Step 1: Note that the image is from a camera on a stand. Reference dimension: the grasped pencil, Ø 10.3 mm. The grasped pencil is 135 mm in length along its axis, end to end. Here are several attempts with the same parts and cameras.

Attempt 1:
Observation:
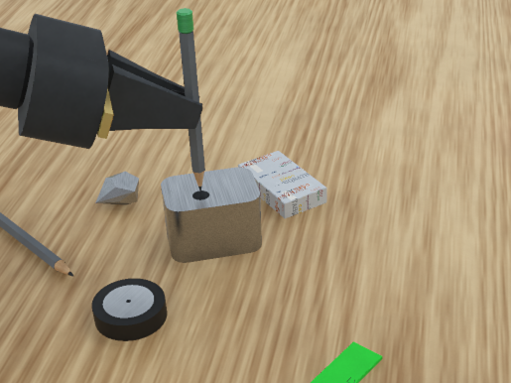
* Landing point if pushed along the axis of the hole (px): (200, 195)

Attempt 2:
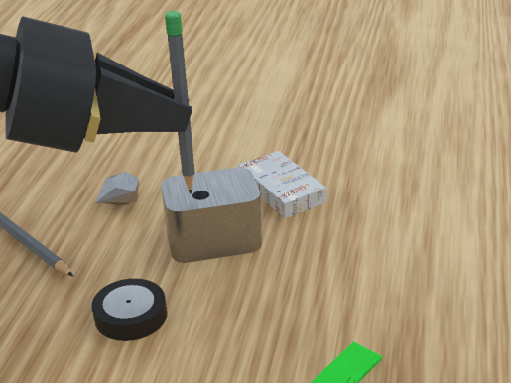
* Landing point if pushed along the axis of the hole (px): (191, 199)

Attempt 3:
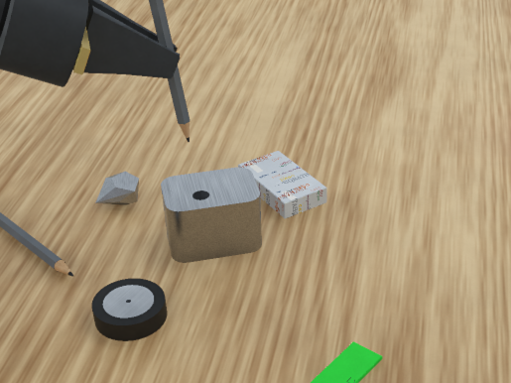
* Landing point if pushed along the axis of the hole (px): (191, 175)

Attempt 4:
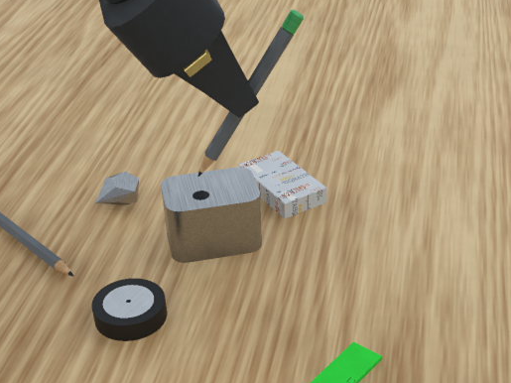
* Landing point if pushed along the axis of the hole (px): (200, 196)

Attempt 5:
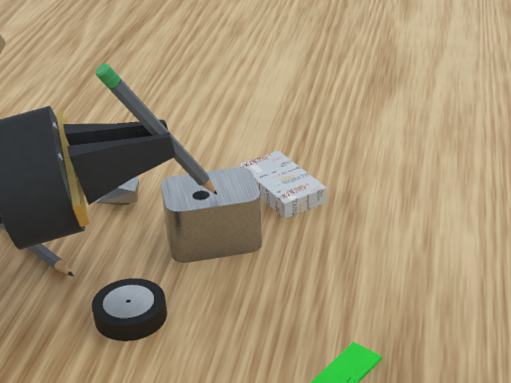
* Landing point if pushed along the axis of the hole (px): (217, 197)

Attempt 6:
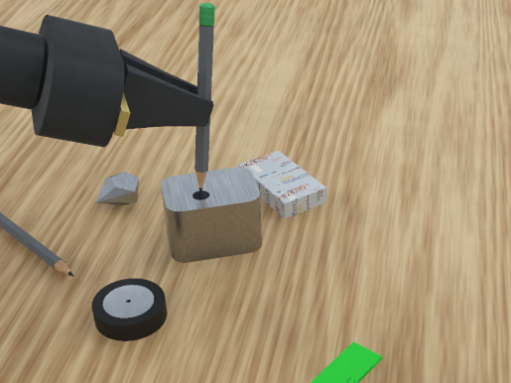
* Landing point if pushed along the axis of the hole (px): (200, 195)

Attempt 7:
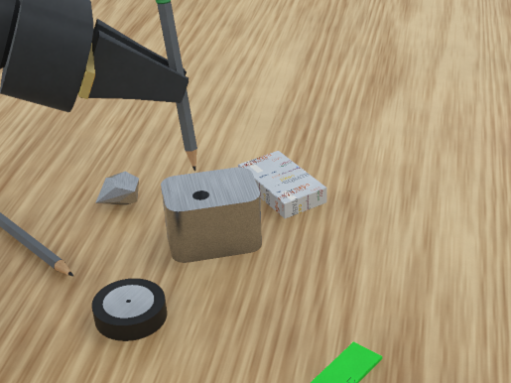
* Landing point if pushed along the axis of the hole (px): (197, 194)

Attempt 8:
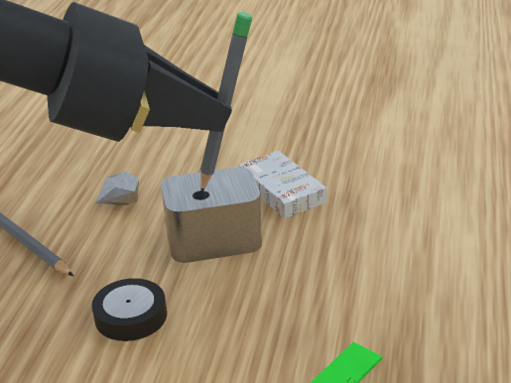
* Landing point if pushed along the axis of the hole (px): (202, 198)
